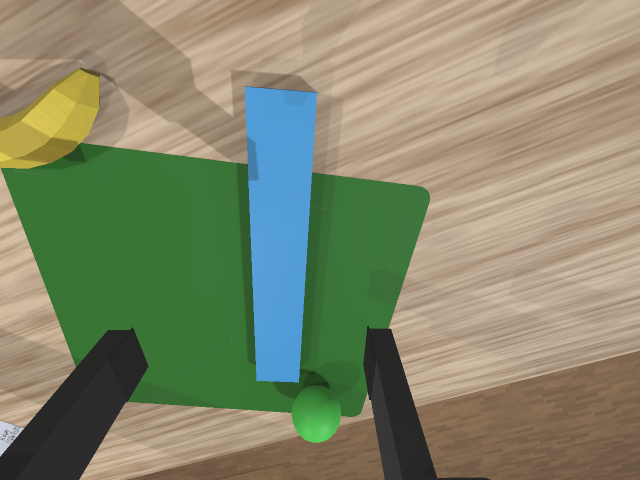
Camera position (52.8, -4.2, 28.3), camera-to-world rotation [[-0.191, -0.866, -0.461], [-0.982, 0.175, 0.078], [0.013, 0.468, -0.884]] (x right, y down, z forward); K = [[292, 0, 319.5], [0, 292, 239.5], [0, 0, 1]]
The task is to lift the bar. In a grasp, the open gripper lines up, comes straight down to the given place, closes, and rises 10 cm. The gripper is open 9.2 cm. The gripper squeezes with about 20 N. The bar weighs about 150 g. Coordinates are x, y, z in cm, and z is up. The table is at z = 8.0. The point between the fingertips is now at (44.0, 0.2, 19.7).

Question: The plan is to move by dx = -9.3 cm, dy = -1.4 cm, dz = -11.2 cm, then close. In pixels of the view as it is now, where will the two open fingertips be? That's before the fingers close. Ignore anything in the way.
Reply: (271, 318) and (373, 318)

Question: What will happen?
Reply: A finger hits the bar on the way in.

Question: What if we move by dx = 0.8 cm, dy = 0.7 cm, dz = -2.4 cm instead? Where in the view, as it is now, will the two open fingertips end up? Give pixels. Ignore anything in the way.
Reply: (146, 298) and (340, 297)

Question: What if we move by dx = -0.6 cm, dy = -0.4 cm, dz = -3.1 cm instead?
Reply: (185, 307) and (364, 306)

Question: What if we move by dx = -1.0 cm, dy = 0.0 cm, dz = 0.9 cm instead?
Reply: (142, 382) and (371, 380)
